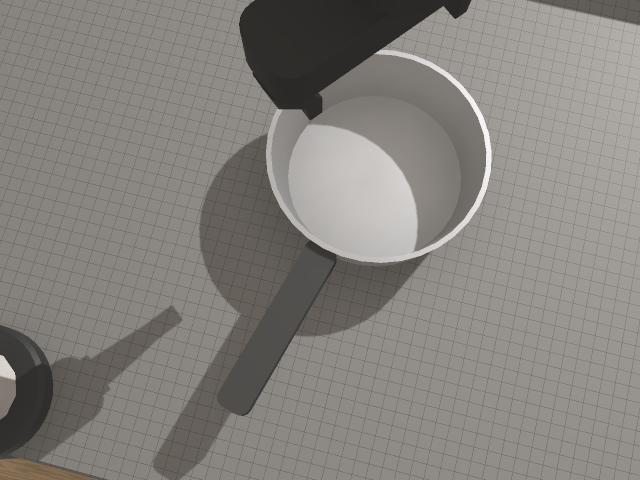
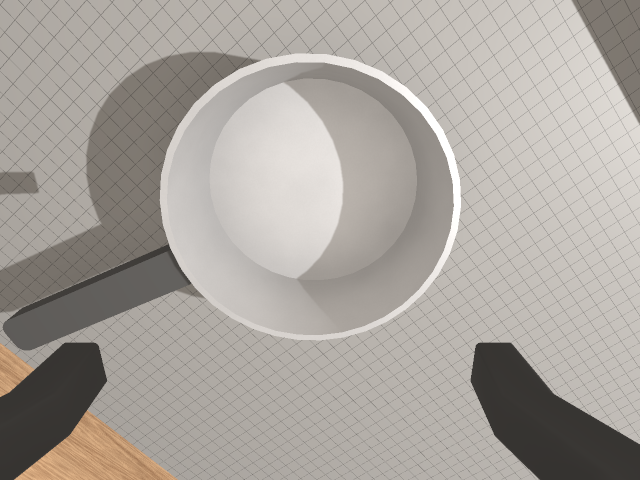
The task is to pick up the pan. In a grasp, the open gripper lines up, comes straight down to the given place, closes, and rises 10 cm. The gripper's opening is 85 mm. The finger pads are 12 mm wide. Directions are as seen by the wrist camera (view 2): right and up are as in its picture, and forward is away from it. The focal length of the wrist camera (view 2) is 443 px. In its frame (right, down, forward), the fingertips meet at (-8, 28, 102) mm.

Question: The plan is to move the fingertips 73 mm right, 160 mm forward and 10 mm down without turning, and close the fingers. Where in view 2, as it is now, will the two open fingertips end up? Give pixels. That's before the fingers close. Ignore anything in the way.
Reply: (358, 305) and (503, 305)

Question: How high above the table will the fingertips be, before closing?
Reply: 33 mm

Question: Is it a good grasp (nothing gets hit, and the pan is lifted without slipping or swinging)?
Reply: No
